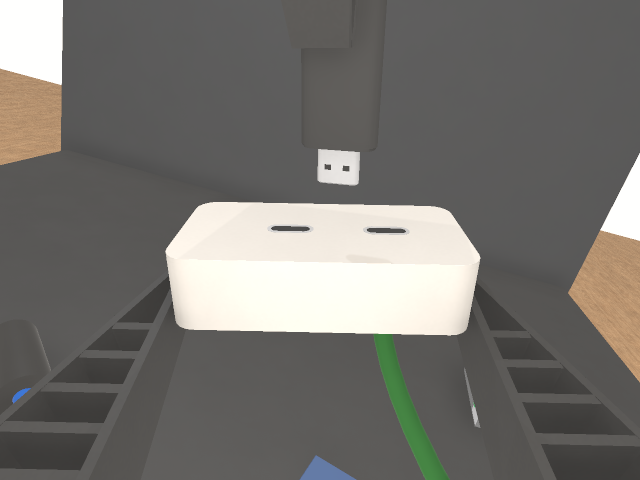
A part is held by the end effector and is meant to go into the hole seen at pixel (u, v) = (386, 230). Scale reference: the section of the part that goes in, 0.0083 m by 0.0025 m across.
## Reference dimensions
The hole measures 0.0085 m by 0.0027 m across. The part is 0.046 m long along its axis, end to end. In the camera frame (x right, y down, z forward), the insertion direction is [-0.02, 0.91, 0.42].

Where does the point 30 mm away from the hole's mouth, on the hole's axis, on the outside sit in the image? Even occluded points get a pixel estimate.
[398, 85]
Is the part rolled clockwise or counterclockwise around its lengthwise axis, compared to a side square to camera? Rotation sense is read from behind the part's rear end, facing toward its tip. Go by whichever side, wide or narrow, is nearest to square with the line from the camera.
clockwise
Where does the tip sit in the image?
[337, 182]
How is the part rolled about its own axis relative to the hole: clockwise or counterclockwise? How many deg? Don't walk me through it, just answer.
15 degrees clockwise
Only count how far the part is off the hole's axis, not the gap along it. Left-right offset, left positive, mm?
10.6 mm
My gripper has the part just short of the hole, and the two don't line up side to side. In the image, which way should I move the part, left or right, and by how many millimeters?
Right, 10.6 mm
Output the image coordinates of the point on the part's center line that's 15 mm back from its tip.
[340, 104]
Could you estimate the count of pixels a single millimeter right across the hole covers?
4.6
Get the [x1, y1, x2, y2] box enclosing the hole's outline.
[366, 227, 405, 233]
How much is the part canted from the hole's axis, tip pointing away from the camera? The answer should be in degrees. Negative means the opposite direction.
-1
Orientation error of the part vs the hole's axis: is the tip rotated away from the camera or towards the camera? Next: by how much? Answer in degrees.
1 degree towards
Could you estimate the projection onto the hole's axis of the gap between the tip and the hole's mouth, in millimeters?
11.9
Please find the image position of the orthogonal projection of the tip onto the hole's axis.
[390, 177]
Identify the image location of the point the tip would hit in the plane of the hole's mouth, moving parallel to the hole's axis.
[336, 237]
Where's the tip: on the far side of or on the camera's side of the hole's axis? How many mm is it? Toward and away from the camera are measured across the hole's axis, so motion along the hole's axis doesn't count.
5.1 mm to the camera's side
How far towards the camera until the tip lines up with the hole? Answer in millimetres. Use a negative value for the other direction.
-5.1
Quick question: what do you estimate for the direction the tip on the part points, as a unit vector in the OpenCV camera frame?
[-0.01, 0.92, 0.40]
